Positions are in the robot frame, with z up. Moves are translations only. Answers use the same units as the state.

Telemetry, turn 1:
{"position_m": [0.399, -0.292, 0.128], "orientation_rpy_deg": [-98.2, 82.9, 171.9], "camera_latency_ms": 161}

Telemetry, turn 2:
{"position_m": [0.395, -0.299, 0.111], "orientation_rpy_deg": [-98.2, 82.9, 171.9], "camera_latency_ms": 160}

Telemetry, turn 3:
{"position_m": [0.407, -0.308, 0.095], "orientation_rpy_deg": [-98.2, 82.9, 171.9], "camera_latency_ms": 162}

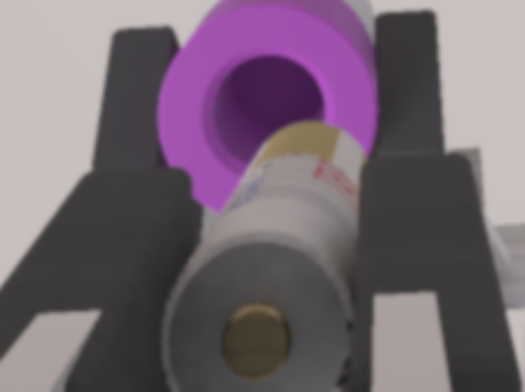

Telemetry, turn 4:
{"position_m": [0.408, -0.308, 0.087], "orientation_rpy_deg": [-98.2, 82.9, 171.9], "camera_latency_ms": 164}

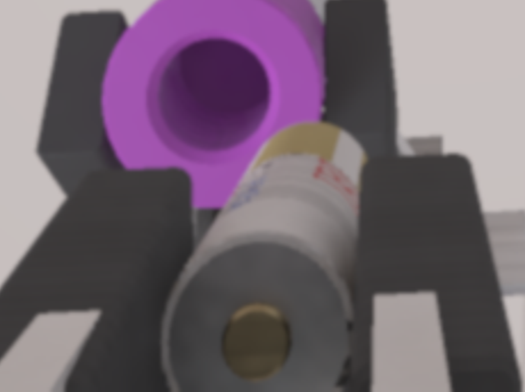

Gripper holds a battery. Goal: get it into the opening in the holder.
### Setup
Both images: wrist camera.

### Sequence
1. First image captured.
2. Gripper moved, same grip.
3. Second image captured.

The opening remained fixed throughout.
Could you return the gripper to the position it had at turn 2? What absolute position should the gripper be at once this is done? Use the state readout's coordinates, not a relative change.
[0.395, -0.299, 0.111]

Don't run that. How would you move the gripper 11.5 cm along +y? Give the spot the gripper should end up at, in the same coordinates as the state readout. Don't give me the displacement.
[0.408, -0.193, 0.087]

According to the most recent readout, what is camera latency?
164 ms
